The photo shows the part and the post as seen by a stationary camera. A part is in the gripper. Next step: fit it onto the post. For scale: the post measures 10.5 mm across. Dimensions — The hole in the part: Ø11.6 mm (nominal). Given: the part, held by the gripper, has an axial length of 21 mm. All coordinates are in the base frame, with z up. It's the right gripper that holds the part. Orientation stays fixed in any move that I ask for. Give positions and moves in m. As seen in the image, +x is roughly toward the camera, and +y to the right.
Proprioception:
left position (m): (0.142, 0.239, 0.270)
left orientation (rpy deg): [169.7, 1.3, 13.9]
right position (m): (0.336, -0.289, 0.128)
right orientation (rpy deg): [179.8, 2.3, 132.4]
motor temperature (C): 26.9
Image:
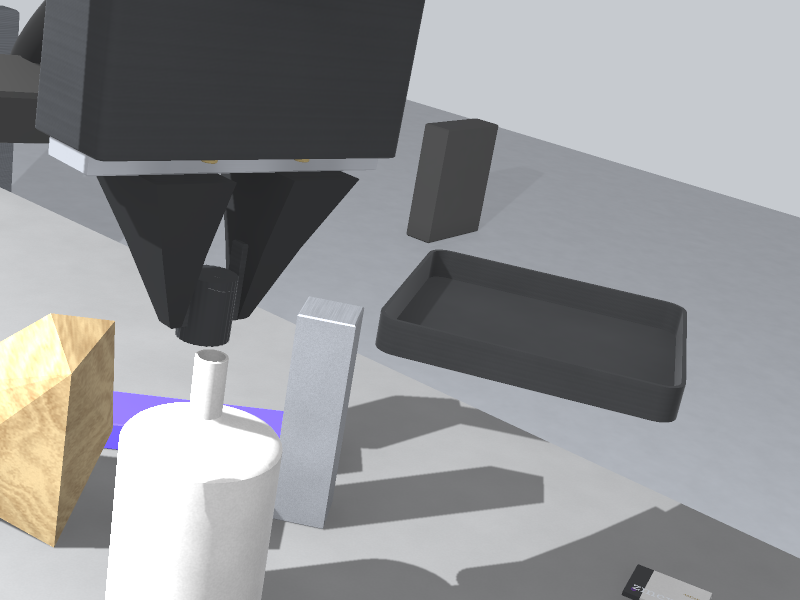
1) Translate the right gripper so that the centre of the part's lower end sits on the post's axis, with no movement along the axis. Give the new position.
(0.340, -0.285, 0.128)
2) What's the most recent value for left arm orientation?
[169.7, 1.3, 13.9]
